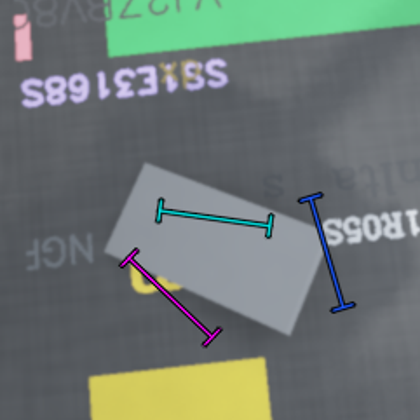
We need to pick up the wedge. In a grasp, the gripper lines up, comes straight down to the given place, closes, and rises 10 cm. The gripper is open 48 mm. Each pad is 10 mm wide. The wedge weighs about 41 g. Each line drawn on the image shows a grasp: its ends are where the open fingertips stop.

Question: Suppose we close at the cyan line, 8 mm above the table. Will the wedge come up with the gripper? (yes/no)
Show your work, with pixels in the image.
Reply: Open fingertips: [159, 210] and [269, 226]
Way in: a finger hits the wedge at [280, 234].
Answer: no
